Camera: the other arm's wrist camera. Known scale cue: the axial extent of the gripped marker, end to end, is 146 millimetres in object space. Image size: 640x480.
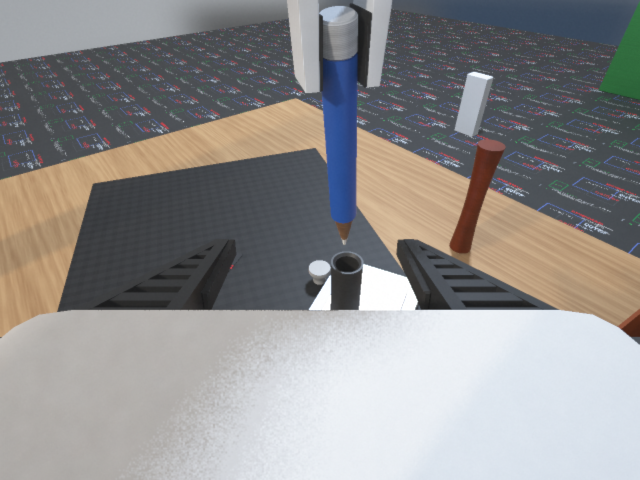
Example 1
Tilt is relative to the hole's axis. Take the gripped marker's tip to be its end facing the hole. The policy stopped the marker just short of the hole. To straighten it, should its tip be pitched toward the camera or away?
Its tip should be pitched toward the camera.
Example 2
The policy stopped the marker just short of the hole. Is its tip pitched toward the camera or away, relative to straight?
Its tip is pitched away from the camera.
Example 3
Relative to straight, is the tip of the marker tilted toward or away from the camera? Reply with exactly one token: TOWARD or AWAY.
AWAY
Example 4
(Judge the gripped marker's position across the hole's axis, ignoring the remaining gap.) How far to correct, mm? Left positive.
-2 mm
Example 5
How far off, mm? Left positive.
2 mm
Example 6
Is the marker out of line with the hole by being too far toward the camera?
No
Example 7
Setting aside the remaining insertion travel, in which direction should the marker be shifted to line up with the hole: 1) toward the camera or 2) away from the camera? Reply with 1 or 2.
1
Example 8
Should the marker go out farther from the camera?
No
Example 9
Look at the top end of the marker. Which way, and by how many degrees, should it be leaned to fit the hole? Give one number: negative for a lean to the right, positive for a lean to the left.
-3°
